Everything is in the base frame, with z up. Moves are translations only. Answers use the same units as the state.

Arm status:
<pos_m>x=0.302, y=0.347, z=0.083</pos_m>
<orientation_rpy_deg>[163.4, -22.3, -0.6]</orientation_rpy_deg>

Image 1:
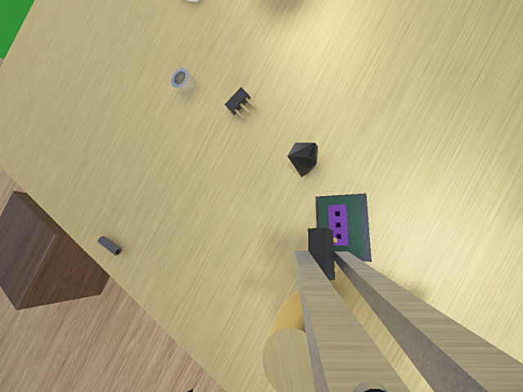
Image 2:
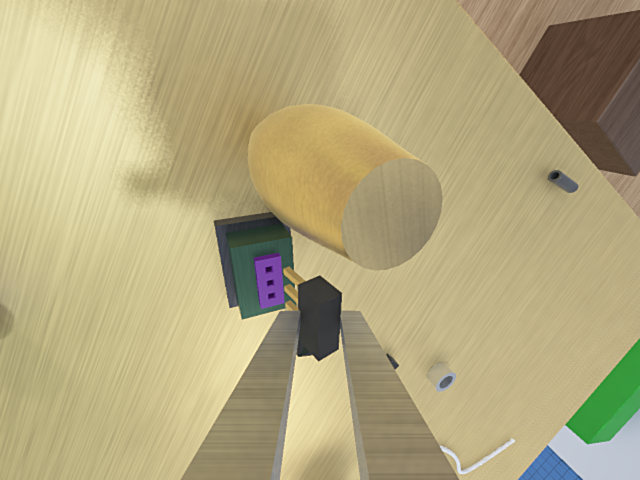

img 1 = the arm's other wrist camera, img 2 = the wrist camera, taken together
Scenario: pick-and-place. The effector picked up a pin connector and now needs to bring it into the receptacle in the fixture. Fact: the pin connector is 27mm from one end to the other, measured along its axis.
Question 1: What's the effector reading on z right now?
0.083
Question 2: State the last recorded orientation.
[163.4, -22.3, -0.6]
